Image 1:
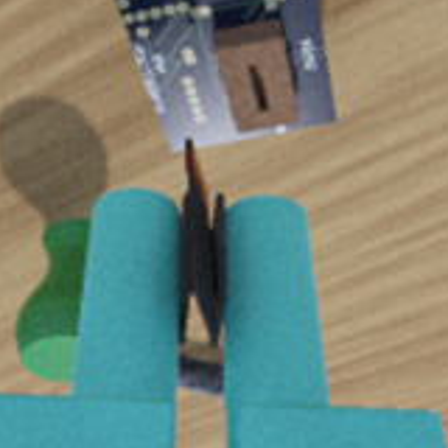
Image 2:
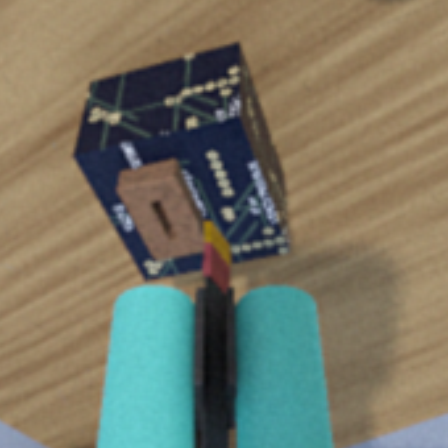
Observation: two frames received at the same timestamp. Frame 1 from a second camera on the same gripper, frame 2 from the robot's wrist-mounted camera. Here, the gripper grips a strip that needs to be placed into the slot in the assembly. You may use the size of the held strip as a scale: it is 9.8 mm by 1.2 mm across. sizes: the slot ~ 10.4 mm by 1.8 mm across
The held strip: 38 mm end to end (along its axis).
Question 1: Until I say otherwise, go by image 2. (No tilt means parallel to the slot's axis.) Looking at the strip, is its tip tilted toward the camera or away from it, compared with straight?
toward
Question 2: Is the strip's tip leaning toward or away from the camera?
It's leaning toward the camera.
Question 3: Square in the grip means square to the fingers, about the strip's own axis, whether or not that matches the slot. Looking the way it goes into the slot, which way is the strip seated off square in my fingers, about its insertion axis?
Counterclockwise
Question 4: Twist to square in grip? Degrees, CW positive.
+21°
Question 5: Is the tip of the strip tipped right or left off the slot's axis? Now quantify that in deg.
2° left
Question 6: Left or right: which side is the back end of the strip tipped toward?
Right
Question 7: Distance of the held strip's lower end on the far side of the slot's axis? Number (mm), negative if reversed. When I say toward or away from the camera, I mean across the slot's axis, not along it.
-8.2
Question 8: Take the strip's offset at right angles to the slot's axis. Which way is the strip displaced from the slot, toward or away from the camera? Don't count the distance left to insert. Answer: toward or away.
toward
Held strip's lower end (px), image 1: (196, 162)
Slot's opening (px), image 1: (258, 89)
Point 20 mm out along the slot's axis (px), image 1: (268, 175)
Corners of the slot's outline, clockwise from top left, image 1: (247, 67), (258, 65), (269, 110), (259, 112)
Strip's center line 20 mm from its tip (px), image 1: (200, 234)
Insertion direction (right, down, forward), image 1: [-0.02, -0.69, 0.72]
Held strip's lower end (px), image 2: (218, 235)
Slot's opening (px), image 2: (164, 221)
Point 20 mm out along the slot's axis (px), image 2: (156, 304)
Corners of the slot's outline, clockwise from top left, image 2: (150, 203), (159, 201), (178, 239), (169, 241)
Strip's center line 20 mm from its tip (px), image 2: (216, 345)
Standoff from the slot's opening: 10.6 mm
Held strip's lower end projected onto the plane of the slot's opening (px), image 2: (219, 193)
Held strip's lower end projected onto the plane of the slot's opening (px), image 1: (195, 118)
